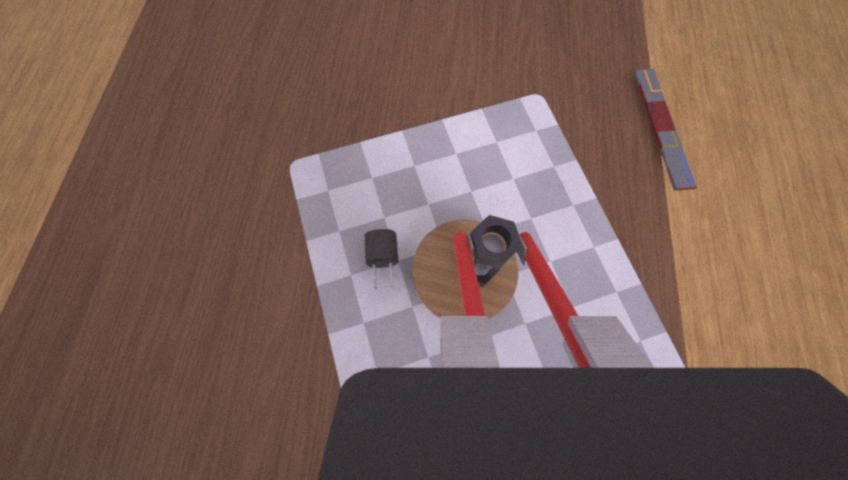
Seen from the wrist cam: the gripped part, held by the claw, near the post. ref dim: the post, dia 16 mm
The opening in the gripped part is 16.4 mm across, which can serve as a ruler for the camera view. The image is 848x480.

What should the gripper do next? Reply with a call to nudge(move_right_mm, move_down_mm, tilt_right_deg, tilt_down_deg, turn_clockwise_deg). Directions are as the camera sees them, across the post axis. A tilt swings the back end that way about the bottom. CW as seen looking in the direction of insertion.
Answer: nudge(0.0, 0.0, 0, 0, 0)
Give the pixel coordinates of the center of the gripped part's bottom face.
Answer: (492, 245)
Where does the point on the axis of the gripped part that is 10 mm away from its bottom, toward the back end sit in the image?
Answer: (495, 240)
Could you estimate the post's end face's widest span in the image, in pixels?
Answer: 25 px
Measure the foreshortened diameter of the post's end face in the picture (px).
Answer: 23 px
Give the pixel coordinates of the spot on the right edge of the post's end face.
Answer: (504, 245)
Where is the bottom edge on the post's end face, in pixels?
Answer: (492, 257)
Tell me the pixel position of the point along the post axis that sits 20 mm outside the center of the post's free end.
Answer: (499, 234)
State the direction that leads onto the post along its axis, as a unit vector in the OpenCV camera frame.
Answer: [0.00, 0.31, 0.95]
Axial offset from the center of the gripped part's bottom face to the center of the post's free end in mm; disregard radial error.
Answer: 0.2 mm
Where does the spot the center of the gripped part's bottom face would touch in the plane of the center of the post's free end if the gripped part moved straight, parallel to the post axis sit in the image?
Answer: (492, 245)
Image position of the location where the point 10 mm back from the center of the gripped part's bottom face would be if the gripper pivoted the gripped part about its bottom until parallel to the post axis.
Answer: (495, 240)
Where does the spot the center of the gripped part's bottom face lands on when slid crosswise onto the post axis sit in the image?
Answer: (492, 245)
